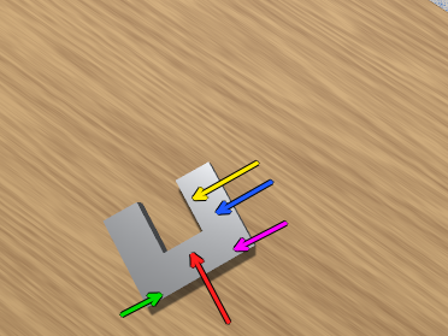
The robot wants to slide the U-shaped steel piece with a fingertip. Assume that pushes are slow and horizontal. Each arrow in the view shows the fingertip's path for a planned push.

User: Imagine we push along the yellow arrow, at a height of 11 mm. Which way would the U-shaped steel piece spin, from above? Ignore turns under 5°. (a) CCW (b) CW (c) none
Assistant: a
